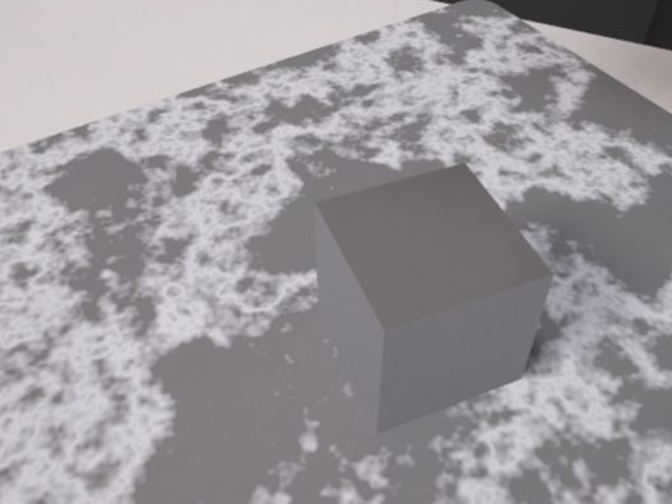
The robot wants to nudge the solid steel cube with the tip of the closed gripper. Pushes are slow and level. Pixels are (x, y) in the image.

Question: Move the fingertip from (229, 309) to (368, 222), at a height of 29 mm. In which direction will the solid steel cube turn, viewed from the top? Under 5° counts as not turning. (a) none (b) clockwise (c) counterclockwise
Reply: b

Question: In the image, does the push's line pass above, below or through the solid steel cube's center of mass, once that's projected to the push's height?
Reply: Above it

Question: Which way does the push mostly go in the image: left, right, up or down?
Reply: right
